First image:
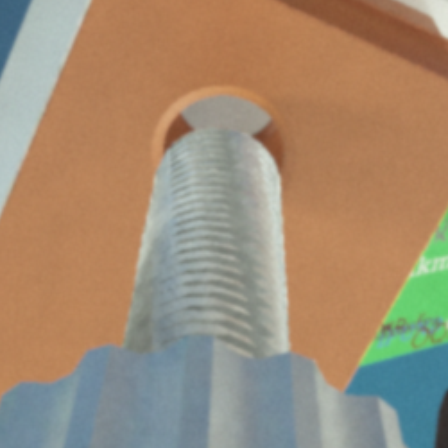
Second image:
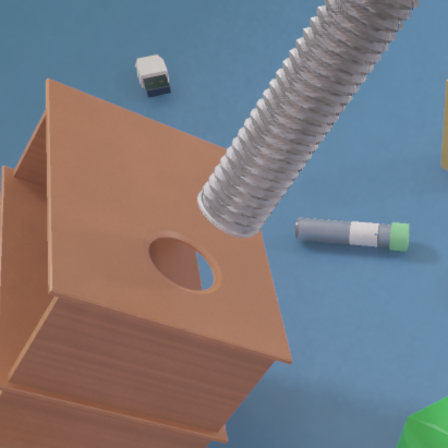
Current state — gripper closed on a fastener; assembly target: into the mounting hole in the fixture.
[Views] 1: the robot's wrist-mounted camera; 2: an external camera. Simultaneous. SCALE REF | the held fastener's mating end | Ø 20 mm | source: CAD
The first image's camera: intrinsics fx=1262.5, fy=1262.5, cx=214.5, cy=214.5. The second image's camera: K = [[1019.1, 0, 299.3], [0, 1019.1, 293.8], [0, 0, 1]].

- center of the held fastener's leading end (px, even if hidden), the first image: (217, 183)
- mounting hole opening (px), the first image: (222, 155)
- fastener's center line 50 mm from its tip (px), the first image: (208, 328)
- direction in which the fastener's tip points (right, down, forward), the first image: [0.02, -0.38, 0.92]
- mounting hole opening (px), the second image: (183, 261)
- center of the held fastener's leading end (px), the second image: (227, 214)
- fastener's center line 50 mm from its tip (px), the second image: (324, 70)
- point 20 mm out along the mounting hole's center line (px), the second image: (217, 211)
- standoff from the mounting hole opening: 21.9 mm
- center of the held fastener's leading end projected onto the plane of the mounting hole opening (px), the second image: (190, 269)
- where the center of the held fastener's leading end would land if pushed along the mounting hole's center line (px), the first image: (220, 138)

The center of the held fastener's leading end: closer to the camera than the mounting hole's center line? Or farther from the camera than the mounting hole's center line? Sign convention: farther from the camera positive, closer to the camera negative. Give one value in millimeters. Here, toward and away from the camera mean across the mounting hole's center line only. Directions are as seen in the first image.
-3.1

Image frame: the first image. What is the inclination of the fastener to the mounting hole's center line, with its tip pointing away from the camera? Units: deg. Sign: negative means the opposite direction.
0

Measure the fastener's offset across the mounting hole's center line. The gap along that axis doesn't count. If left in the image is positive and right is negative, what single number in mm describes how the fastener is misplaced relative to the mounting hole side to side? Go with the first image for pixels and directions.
+0.6 mm

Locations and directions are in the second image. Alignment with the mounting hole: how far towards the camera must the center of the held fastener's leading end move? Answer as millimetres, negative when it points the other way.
-1.6
